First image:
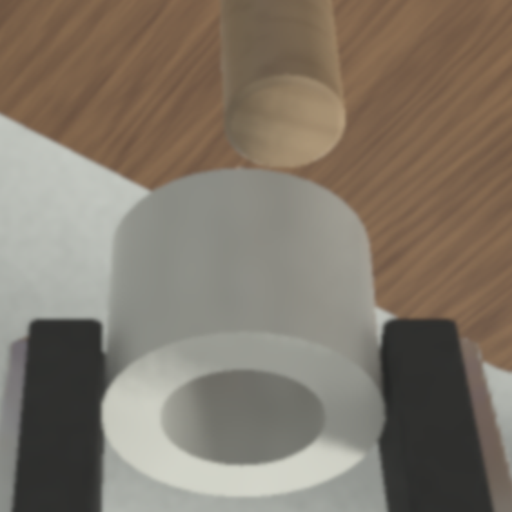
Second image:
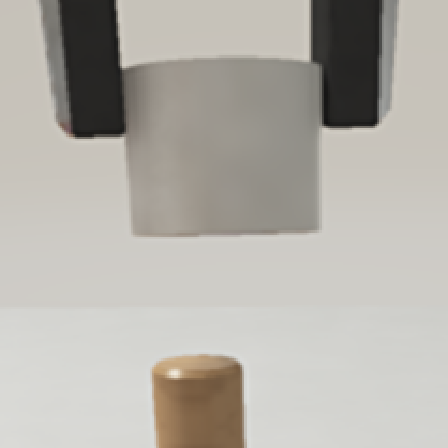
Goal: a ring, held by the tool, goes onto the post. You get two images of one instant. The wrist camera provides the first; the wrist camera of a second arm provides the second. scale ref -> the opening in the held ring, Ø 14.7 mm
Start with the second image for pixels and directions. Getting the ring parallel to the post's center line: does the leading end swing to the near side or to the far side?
far side
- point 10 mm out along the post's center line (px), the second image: (193, 284)
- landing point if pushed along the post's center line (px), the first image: (235, 148)
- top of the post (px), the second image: (196, 362)
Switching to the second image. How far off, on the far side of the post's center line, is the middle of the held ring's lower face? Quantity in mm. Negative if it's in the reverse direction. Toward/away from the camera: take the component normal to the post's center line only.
+3.6
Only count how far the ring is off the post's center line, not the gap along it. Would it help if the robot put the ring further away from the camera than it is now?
No
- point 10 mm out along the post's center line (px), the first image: (289, 193)
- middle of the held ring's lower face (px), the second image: (226, 234)
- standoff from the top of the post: 15.6 mm
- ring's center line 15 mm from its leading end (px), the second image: (221, 106)
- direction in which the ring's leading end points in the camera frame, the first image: [0.02, -0.70, 0.71]
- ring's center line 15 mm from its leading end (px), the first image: (241, 381)
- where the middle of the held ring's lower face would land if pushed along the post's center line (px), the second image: (230, 356)
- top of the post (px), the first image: (284, 127)
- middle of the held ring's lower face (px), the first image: (239, 255)
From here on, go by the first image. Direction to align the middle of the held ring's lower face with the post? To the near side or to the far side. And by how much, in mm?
near side, 2.6 mm
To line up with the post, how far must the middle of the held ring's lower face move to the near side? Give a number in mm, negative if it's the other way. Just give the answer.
+2.6
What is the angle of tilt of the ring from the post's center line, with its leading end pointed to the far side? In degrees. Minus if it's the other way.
-4.3
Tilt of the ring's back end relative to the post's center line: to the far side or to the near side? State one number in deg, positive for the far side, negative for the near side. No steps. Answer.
+4.3
